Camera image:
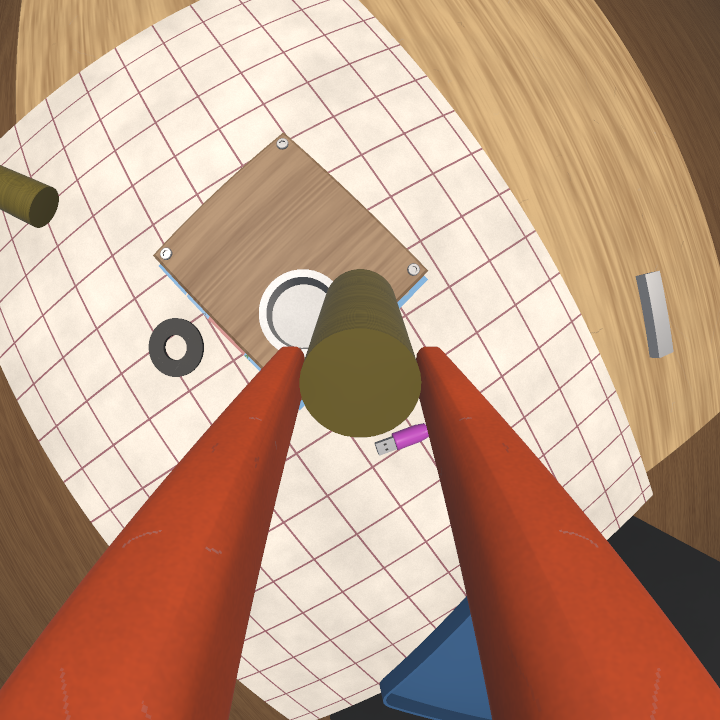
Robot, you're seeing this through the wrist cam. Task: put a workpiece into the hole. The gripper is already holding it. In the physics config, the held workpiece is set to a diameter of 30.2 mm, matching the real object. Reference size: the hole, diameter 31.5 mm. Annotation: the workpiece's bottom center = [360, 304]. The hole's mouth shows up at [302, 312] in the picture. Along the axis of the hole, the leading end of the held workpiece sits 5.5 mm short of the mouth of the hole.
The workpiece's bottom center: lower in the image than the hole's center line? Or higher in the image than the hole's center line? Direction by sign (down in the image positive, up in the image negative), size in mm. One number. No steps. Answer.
-3.5
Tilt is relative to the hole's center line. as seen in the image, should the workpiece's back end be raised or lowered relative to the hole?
it should be raised.
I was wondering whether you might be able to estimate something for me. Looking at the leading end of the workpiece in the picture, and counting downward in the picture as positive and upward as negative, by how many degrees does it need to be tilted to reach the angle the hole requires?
+19.8°
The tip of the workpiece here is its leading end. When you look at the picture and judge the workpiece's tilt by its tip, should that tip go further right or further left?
The tip should go further left.
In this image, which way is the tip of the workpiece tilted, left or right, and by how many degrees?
Right, 6.3 degrees
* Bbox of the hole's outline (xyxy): [266, 277, 338, 349]
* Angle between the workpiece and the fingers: 0.0 degrees
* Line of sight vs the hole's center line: 3.7 degrees
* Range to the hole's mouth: 17.7 cm
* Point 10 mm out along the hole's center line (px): [301, 311]
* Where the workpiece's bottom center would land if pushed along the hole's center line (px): [358, 305]
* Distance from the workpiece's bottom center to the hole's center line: 24.8 mm
